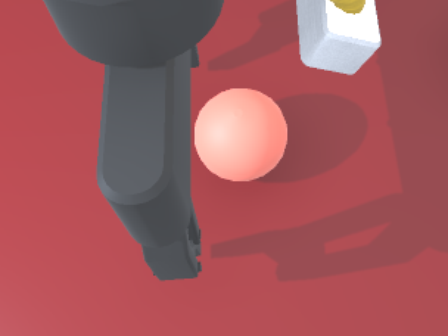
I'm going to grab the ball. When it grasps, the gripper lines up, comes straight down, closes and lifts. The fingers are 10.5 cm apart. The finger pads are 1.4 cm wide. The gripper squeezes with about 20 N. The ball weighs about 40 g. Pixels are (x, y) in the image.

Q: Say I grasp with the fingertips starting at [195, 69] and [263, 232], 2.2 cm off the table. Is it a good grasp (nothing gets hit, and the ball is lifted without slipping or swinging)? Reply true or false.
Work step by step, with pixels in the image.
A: Way in: clear.
The fingers overlap it by 2.9 cm from their tips.
Width at the pads: 4.9 cm
Once gripped, the pads press on it head-on.
Weight: about 40 g
Center of mass: [241, 134], 0.9 cm horizontally from the middle of where it's gripped
The pads can hold that.
Answer: true
